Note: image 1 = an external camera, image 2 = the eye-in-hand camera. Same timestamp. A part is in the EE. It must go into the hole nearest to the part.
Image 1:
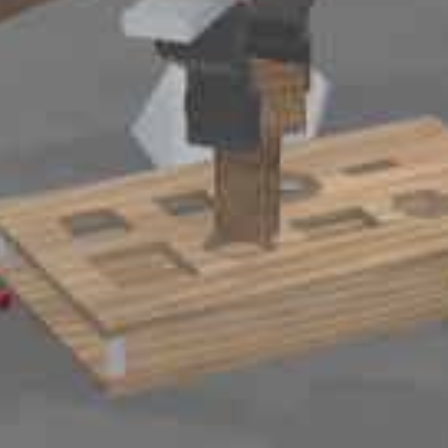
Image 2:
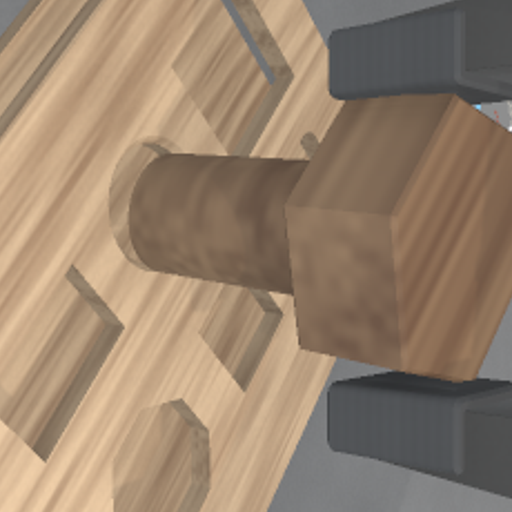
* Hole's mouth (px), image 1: (240, 243)
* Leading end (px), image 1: (246, 229)
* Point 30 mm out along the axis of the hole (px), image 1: (239, 142)
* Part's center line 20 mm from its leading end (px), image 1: (247, 160)
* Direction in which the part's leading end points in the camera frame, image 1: [0.00, 0.99, 0.16]
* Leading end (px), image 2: (169, 213)
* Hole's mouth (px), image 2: (156, 203)
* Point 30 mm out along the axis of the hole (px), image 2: (330, 202)
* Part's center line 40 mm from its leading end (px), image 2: (427, 242)
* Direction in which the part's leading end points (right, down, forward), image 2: [-0.67, -0.10, 0.74]
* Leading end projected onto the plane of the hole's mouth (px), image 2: (150, 213)
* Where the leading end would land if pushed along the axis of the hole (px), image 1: (246, 242)
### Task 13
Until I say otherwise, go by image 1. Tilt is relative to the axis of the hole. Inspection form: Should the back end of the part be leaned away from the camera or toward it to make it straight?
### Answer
The back end should be leaned 4.6° toward the camera.
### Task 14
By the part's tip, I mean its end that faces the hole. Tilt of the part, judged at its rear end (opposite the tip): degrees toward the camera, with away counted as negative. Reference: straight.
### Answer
-4.6°
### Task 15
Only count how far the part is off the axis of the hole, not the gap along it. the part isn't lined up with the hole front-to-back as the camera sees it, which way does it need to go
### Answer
forward, toward the camera
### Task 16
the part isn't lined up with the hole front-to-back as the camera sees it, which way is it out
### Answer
back, away from the camera
